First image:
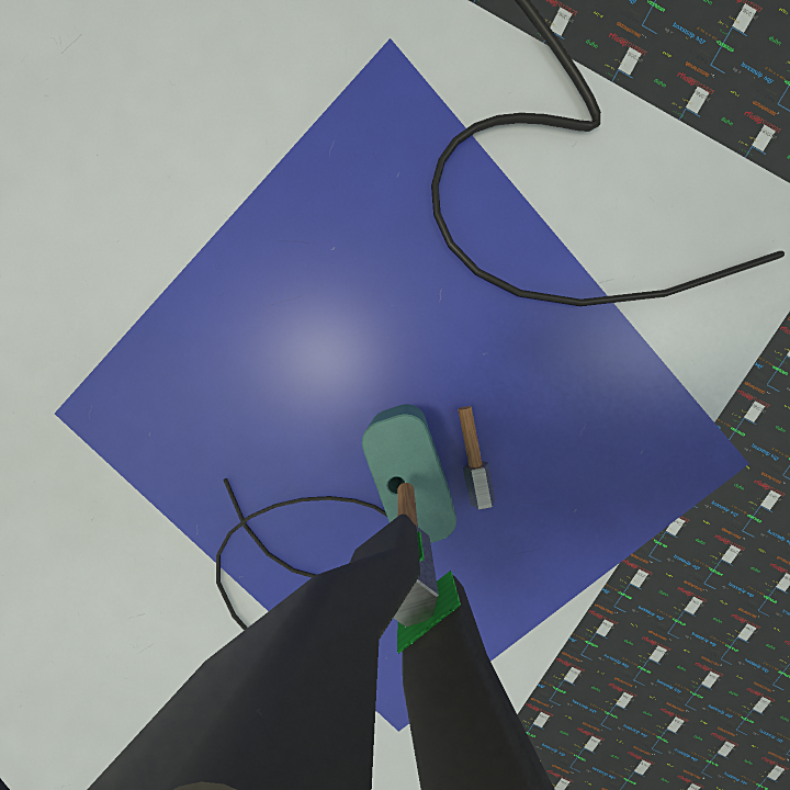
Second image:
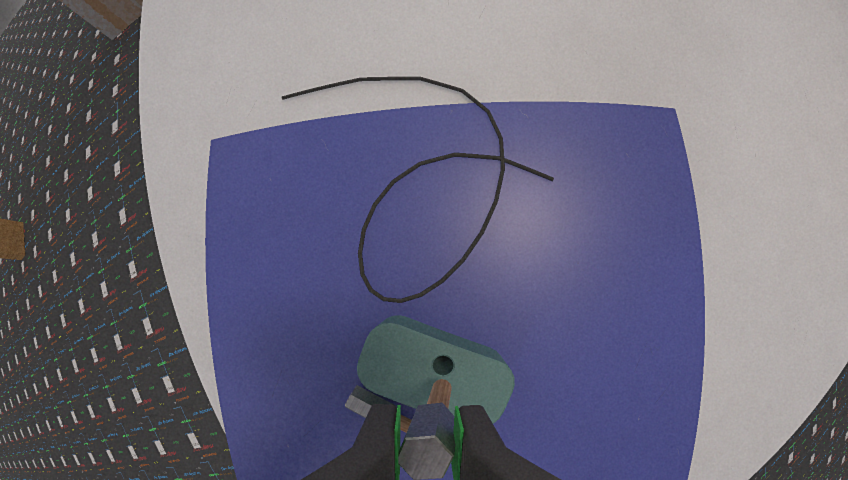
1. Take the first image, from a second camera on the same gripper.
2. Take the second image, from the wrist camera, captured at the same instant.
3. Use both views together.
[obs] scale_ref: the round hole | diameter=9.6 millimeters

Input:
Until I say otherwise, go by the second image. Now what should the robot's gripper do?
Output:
Swing the gripped round peg's tail end 4 degrees to the right, pivoting on its tip. Move the gripped round peg 7 mm nearer to the camera. Then slide it straight in.
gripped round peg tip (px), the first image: (405, 490)
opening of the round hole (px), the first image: (396, 485)
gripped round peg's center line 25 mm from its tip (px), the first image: (407, 522)
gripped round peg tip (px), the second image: (442, 387)
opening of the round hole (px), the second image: (443, 365)
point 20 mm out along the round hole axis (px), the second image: (443, 378)
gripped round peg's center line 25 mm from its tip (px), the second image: (436, 409)
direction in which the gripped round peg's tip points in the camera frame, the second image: [0.12, 0.09, 0.99]
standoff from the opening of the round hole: 13 mm
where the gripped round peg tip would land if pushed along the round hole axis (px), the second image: (442, 379)
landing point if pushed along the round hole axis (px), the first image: (406, 479)
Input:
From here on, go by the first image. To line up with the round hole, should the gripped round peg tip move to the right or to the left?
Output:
left
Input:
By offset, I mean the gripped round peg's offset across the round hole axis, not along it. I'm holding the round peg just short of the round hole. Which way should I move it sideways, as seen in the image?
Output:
Left.
